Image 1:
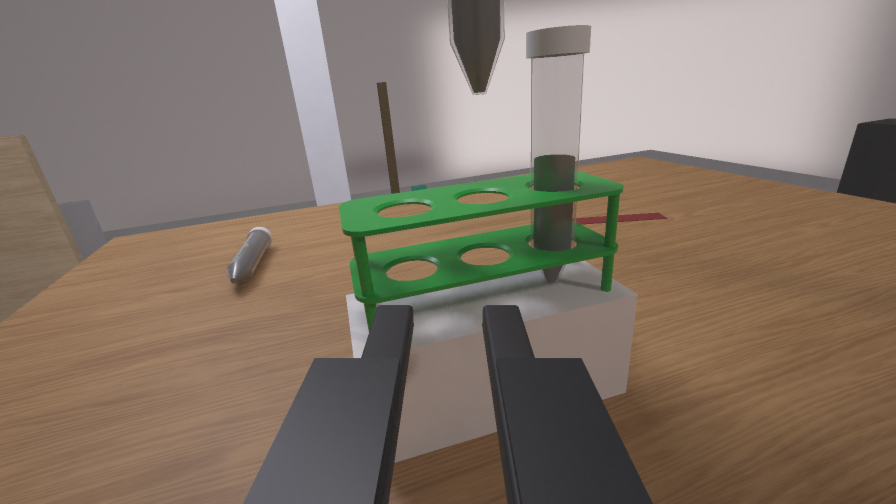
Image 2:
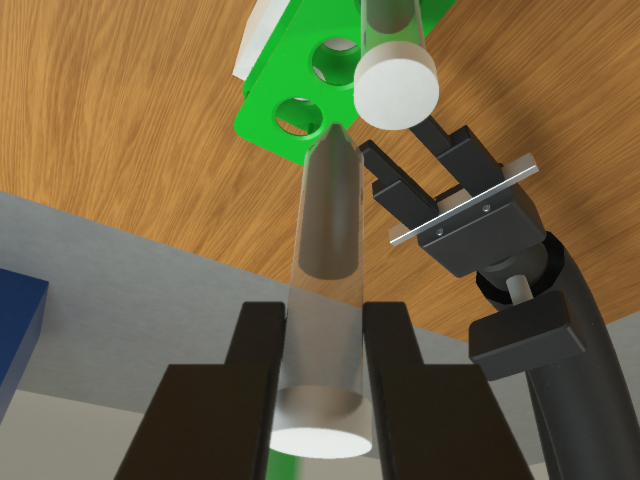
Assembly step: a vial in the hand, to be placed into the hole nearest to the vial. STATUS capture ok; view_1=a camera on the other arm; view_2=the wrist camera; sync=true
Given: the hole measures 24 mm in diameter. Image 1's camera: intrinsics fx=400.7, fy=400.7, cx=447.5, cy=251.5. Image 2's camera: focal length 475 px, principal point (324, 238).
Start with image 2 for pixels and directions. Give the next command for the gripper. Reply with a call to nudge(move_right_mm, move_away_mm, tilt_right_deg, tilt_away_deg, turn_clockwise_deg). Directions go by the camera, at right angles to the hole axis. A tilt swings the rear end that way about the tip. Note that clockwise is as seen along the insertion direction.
nudge(-0.5, 0.2, 0, 1, 0)
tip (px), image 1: (479, 94)
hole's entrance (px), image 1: (482, 195)
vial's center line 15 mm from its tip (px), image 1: (477, 54)
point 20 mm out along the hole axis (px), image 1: (480, 151)
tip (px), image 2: (336, 127)
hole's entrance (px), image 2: (338, 64)
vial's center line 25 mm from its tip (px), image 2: (333, 172)
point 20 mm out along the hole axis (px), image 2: (337, 91)
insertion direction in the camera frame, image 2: [0.05, -0.80, 0.60]
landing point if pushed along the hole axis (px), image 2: (339, 64)
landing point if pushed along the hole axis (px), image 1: (483, 195)
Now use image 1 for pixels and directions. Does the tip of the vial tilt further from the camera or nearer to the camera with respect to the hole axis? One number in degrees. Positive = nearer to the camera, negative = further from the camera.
1
